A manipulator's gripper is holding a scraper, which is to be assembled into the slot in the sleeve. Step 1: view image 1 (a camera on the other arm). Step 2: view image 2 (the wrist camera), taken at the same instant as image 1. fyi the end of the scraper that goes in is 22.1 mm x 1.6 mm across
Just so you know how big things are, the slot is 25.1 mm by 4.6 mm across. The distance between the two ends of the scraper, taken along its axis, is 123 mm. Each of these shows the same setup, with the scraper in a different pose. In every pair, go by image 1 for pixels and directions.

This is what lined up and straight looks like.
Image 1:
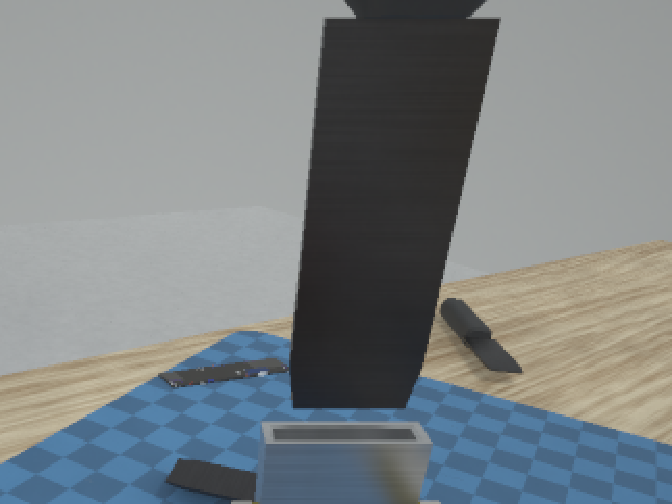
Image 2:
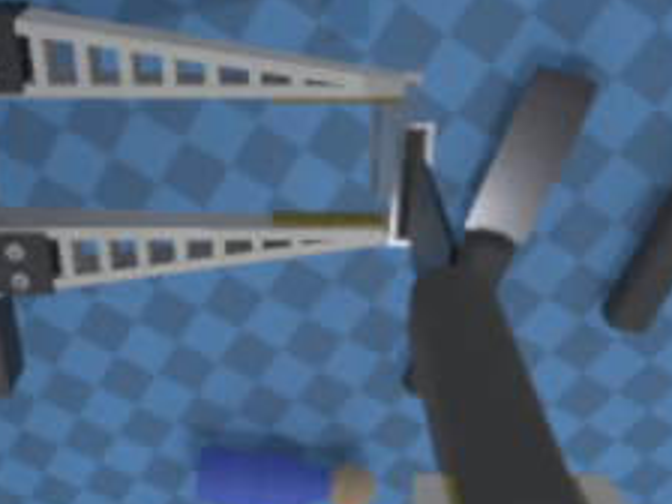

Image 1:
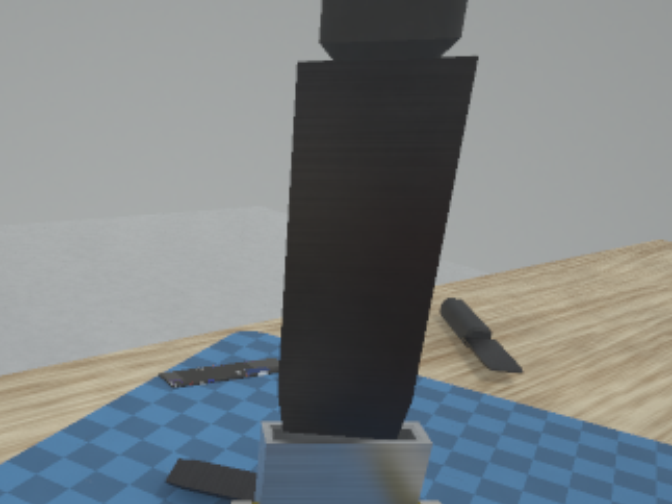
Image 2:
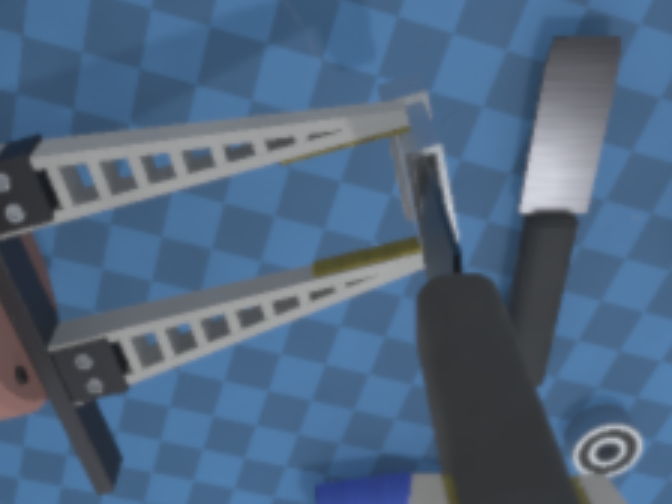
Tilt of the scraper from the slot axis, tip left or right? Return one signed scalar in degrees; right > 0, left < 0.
2

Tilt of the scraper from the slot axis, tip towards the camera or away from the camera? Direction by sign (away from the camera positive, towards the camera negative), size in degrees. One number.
1

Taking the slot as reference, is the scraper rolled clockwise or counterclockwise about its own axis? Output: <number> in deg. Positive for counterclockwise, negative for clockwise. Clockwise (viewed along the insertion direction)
-12

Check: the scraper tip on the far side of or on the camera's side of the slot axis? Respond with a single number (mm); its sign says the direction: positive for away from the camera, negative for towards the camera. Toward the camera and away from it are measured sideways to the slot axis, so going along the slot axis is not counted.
-2
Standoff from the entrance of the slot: 0 mm
